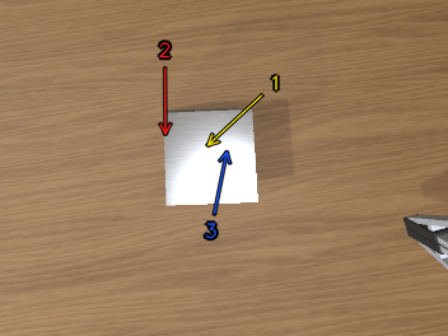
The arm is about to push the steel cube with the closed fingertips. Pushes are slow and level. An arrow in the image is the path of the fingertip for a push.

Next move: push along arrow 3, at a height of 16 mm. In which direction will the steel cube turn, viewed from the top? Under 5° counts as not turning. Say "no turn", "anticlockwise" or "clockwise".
anticlockwise
